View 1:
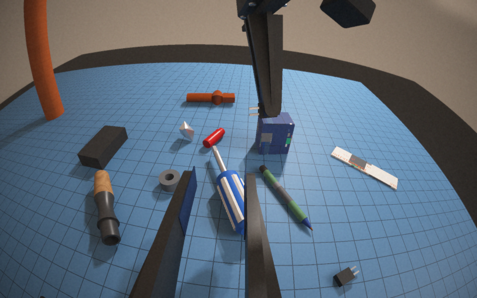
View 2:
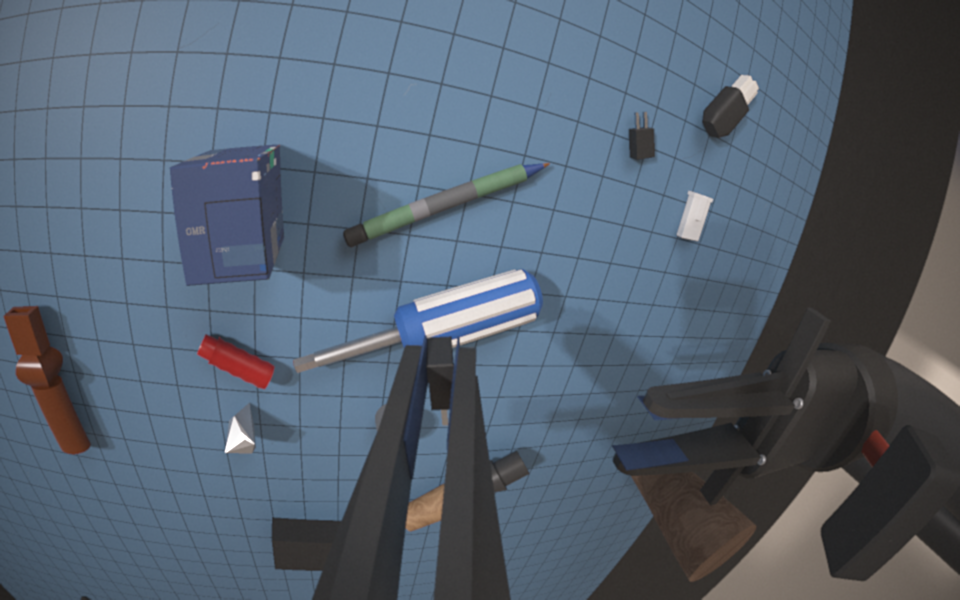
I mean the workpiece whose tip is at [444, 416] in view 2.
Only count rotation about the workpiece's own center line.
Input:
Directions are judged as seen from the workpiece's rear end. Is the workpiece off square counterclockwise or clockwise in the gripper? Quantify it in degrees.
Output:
Counterclockwise, 7 deg

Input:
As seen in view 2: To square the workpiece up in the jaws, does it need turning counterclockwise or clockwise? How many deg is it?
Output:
Clockwise, 7 deg
